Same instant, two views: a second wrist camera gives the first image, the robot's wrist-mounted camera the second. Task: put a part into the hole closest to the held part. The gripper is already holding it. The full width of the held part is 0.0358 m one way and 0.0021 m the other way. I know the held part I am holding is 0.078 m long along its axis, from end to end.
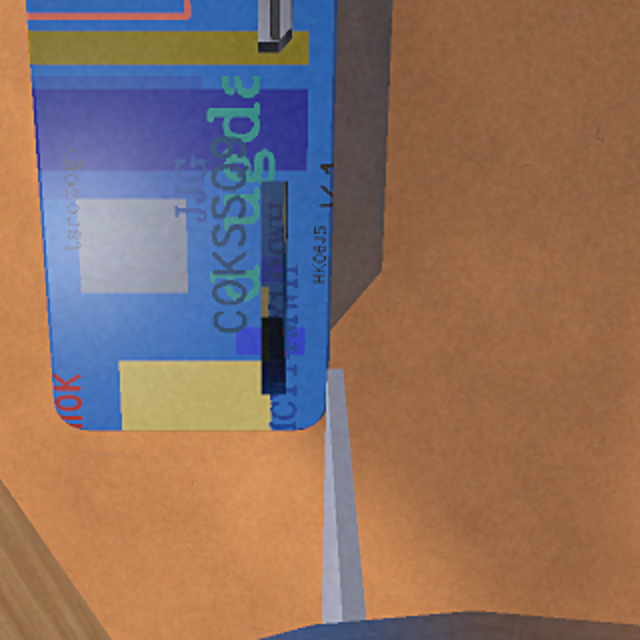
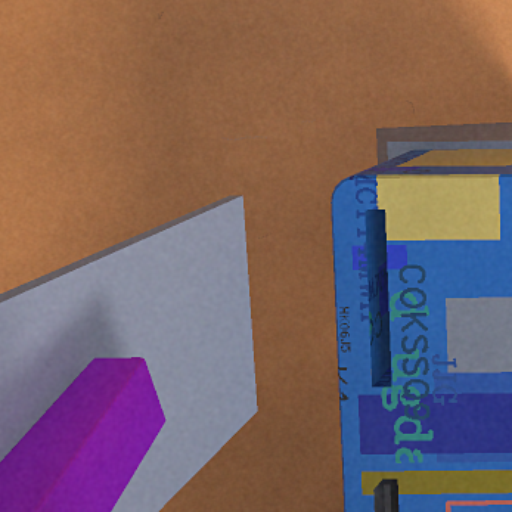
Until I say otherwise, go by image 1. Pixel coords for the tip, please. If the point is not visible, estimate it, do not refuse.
(332, 490)
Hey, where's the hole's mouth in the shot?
(274, 291)
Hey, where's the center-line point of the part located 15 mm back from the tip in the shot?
(335, 557)
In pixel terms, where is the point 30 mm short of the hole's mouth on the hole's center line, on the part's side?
(276, 379)
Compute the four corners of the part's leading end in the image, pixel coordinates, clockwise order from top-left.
(326, 368), (343, 368), (336, 604), (321, 603)
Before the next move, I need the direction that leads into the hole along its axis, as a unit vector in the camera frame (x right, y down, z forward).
[0.00, -0.34, 0.94]
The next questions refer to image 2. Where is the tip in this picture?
(244, 304)
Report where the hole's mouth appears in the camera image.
(378, 299)
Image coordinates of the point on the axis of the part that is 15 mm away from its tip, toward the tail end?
(193, 340)
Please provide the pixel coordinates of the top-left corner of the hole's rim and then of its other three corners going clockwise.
(364, 209), (385, 209), (391, 387), (371, 387)
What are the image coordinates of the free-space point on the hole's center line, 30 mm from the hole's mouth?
(318, 352)
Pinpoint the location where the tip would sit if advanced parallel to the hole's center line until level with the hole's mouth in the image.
(341, 245)
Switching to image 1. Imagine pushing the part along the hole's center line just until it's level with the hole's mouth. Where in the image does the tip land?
(317, 356)
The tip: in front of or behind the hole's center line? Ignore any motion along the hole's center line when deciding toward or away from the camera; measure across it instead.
Behind
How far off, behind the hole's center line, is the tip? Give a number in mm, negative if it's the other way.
+12.1
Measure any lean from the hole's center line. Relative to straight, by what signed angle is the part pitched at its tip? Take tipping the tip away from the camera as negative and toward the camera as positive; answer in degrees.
-2°
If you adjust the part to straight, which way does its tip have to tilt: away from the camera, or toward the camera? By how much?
Toward the camera, 2 degrees
